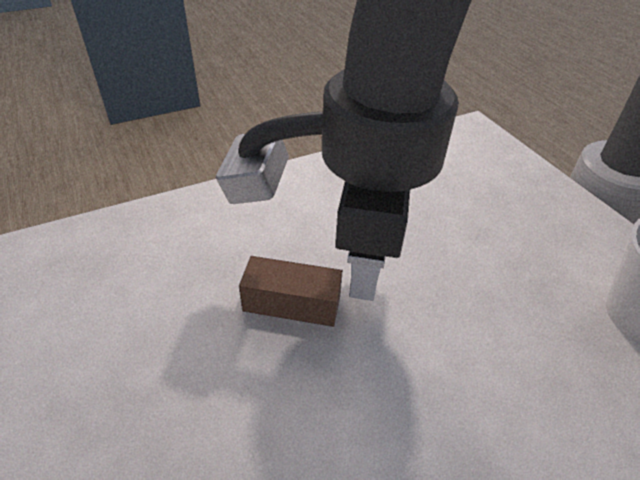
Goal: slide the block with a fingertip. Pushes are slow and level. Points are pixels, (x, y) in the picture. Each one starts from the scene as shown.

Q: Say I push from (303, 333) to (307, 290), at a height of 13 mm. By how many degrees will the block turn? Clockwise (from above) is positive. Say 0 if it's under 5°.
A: -35

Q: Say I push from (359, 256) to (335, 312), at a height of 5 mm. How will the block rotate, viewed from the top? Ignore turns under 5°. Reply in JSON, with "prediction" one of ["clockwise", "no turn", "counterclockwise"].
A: {"prediction": "clockwise"}

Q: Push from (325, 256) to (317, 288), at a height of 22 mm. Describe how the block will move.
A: It slides, and turns clockwise by about 30° (seen from above).

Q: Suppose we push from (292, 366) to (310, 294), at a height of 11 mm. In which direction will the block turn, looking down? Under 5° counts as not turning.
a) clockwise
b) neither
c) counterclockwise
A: c

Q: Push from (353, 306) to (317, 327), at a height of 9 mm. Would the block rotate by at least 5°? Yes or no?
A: Yes

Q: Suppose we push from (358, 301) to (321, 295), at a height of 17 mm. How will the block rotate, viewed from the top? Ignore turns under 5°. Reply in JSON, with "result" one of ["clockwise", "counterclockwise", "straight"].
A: {"result": "straight"}
